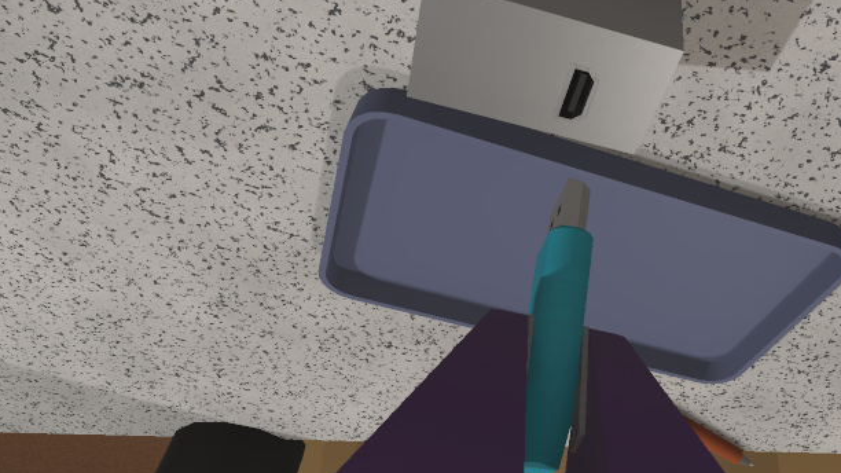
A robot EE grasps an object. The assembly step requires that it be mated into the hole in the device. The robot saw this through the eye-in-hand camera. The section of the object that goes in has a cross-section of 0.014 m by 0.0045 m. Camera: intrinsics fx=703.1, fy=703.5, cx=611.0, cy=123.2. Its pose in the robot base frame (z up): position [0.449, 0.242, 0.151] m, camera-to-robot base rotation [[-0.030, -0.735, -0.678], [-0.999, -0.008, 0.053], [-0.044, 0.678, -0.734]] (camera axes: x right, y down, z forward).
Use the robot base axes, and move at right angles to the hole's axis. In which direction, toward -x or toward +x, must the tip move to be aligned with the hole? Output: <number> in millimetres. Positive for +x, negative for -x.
-6

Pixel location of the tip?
(571, 198)

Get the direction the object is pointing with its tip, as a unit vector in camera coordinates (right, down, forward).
[0.09, -0.82, 0.57]

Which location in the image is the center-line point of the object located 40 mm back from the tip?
(536, 445)

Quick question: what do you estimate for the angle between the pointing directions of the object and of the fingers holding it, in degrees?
24°

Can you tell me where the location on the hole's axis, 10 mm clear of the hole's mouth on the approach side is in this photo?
(573, 127)

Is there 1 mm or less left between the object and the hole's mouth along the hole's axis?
No

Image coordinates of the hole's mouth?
(577, 95)

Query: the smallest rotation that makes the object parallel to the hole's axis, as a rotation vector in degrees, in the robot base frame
[3, 12, 0]

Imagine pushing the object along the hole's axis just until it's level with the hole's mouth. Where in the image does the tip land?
(585, 74)

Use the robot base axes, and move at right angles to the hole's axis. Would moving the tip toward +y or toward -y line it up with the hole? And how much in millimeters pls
+y, 2 mm

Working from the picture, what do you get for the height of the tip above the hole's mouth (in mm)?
35 mm

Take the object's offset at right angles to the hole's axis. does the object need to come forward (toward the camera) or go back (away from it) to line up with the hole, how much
back, 6 mm

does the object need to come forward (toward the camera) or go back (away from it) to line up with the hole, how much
back, 6 mm

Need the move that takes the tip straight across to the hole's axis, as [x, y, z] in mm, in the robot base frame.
[-5.9, 2.1, 0.0]

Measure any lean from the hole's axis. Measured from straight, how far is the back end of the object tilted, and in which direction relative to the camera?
13°, away from the camera

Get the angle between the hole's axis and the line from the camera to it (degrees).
41°

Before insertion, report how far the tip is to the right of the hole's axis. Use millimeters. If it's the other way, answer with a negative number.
1

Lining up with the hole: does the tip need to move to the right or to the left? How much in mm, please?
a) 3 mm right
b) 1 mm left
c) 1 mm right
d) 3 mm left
b
